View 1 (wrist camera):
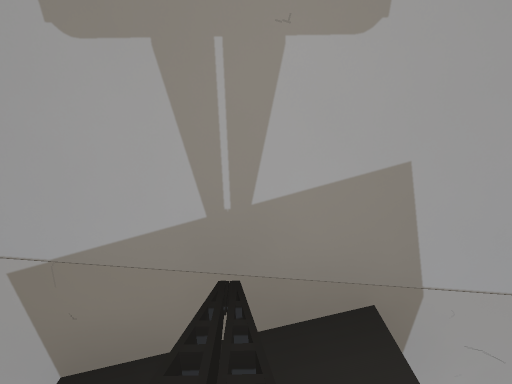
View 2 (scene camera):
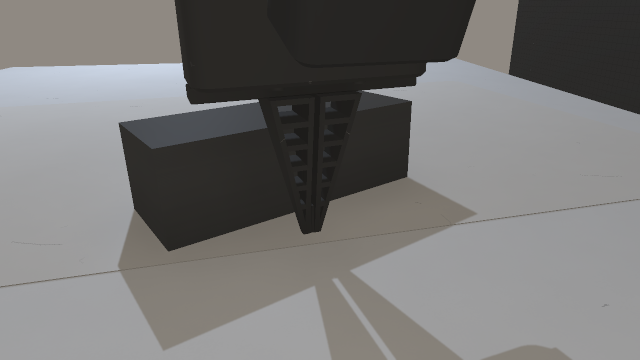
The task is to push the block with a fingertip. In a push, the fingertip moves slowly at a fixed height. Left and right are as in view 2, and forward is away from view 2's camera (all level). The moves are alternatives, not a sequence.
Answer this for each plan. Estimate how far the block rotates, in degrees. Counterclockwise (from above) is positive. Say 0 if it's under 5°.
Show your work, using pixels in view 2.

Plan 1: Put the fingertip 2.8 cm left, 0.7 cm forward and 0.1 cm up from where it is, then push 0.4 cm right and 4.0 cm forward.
Center of mass: (278, 152)
Path: (254, 224) to (271, 192)
Looking along the push, its line passes 0.1 cm left of the center of mass.
The fingertip meets that side 42° from head-on, so it slides along it, and the force ends up left of the center of mass.
That turns it clockwise.
Answer: -15

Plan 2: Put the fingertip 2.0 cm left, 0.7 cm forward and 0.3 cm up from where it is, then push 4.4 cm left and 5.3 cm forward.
Center of mass: (278, 152)
Path: (270, 220) to (207, 182)
Looking along the push, its line passes 3.8 cm left of the center of mass.
Pushing on the left turns it clockwise.
Answer: -36

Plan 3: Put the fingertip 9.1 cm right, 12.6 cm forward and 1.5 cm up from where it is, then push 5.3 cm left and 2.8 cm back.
Center of mass: (278, 152)
Path: (438, 129) to (369, 141)
The line of the push goes through the center of mass.
That leaves almost no lever to turn it.
Answer: 0
